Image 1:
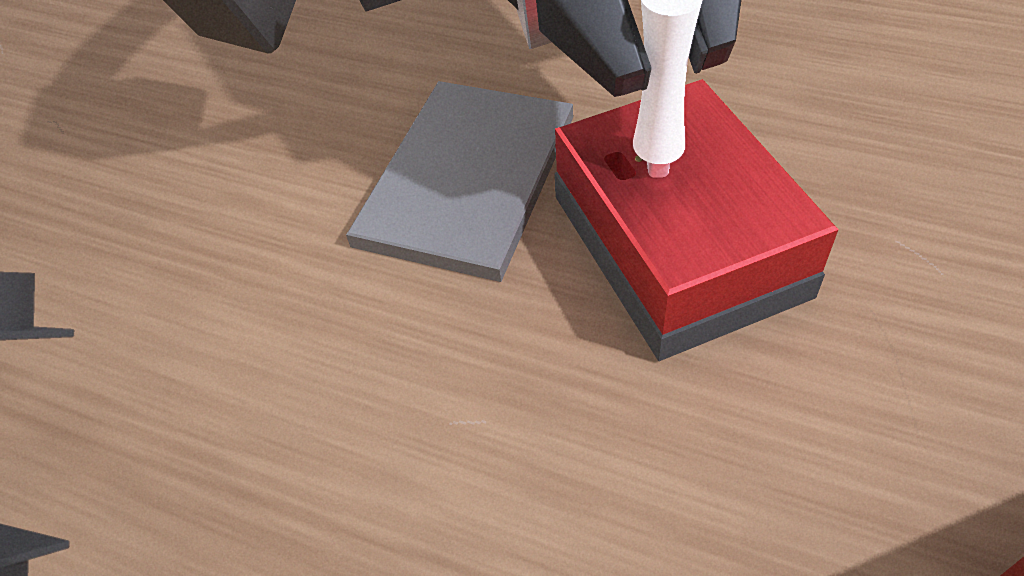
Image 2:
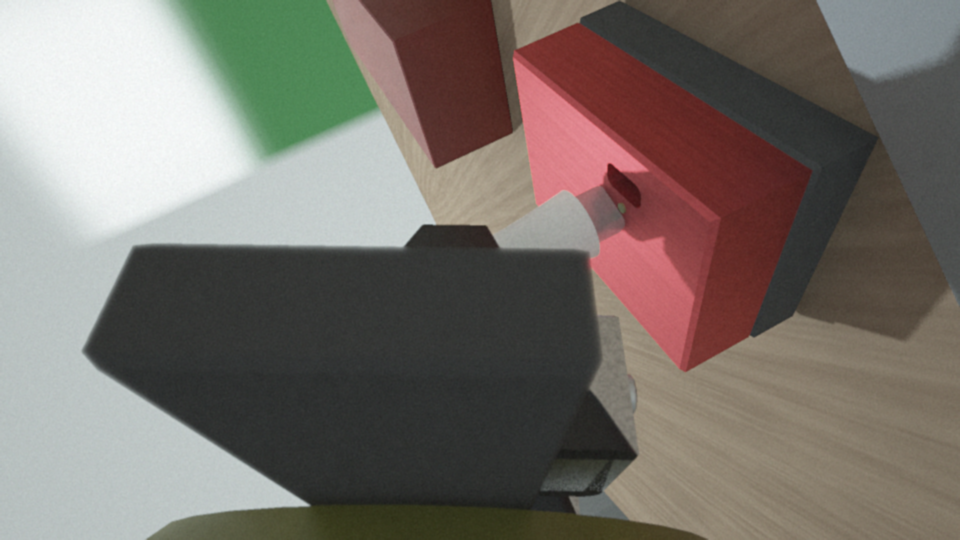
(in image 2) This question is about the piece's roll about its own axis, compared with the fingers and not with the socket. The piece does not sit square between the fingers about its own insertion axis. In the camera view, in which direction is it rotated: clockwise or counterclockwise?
Clockwise
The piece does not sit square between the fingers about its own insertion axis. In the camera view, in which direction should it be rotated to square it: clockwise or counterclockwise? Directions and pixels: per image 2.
Counterclockwise
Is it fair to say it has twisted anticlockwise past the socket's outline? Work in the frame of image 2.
No
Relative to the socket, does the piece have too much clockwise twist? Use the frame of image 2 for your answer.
Yes.
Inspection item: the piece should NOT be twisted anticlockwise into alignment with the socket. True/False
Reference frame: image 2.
False
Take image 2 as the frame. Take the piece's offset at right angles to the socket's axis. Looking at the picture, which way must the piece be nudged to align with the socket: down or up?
Up
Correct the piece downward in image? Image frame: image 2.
No
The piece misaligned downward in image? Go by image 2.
Yes
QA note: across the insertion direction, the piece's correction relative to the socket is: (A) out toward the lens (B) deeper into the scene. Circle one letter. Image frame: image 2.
A
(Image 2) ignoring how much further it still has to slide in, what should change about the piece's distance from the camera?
make it closer
